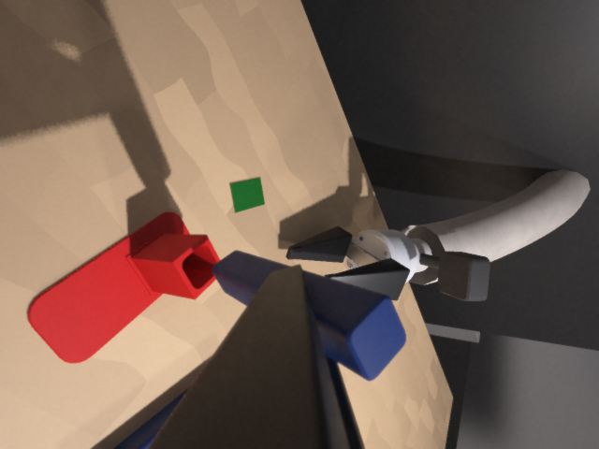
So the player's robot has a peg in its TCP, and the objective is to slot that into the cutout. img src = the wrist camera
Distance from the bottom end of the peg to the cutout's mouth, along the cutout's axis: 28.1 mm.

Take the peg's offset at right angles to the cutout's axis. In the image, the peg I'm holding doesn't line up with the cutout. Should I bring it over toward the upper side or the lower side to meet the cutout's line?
upper
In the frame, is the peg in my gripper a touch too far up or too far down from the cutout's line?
down
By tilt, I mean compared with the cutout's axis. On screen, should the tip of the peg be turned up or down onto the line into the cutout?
down
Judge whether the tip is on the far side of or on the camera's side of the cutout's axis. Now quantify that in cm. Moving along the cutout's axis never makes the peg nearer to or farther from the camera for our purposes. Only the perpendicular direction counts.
0.10 cm to the camera's side
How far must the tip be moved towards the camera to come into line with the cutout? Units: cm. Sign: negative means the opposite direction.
-0.10
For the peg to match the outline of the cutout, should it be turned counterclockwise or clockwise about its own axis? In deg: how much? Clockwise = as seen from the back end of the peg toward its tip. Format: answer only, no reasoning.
0°
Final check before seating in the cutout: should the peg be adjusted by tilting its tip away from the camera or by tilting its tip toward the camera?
It should be adjusted by tilting its tip 19° toward the camera.
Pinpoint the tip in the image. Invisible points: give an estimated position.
[232, 271]
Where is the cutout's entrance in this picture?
[201, 266]
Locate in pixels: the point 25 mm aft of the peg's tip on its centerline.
[252, 280]
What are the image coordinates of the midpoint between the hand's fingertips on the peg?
[299, 298]
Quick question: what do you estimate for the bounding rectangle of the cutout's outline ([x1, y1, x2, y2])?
[179, 241, 220, 292]
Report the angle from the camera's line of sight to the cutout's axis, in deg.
38
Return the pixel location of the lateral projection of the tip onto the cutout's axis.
[233, 269]
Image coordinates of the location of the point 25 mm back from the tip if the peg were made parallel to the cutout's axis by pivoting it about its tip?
[266, 275]
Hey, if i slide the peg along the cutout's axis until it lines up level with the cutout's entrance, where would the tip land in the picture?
[199, 268]
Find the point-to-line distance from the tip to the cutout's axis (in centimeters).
0.14
